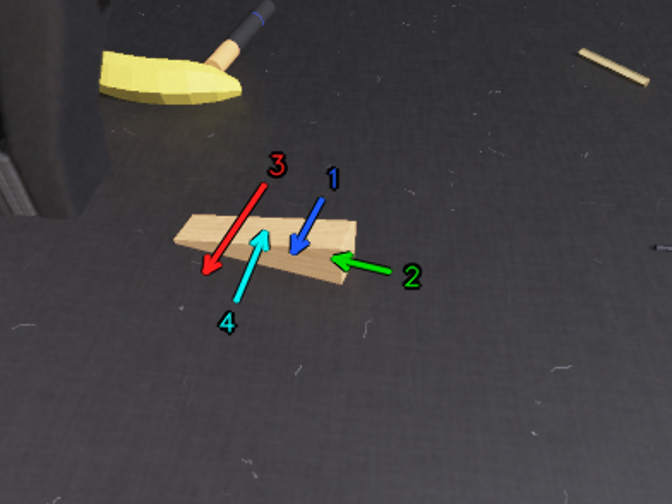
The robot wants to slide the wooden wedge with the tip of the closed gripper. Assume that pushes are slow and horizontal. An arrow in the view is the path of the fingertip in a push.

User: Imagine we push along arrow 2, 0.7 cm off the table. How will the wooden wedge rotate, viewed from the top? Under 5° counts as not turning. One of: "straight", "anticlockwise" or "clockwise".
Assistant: straight
